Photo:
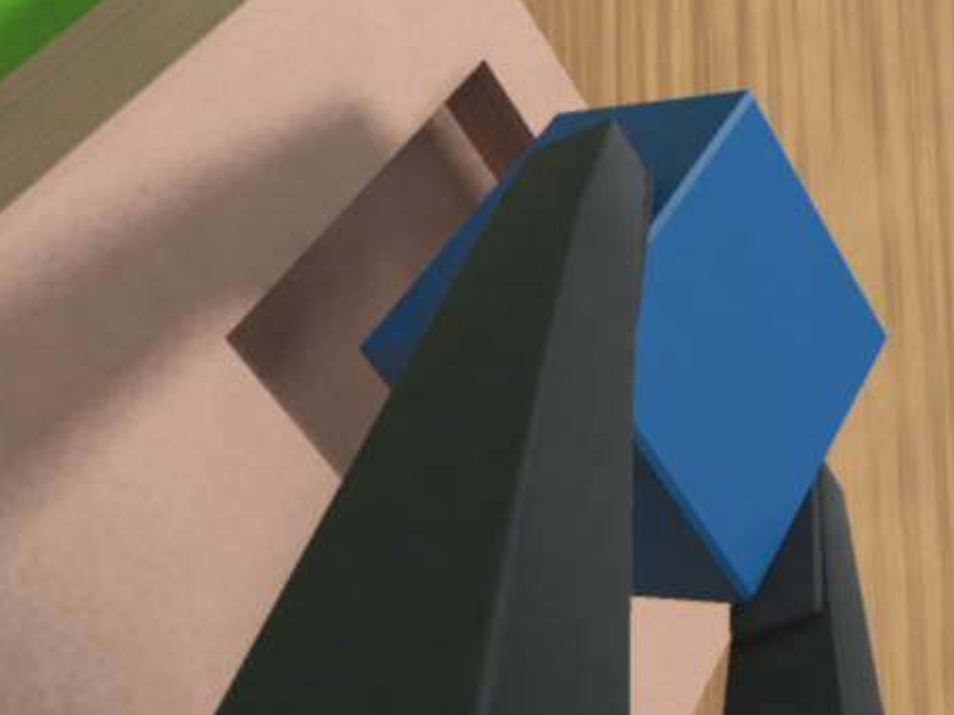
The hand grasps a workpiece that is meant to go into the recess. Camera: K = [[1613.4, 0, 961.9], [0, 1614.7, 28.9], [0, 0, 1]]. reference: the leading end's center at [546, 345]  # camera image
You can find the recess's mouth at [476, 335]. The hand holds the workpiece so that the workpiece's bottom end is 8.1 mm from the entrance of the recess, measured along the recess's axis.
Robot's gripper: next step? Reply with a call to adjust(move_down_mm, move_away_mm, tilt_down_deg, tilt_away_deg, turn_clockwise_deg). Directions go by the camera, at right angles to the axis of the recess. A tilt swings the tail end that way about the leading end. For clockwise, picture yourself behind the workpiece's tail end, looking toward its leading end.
adjust(-1.1, -0.9, 0, 0, 0)
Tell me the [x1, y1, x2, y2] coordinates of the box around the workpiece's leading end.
[361, 121, 693, 580]
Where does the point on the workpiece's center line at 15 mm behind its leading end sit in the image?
[673, 341]
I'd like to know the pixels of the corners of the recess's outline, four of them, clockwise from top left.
[484, 58], [663, 333], [467, 632], [224, 338]
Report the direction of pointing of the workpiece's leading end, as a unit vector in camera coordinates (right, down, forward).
[-0.86, 0.12, 0.50]
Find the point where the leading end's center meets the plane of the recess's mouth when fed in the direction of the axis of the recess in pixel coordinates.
[483, 347]
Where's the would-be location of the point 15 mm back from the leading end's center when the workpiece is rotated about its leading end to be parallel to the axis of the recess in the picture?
[673, 340]
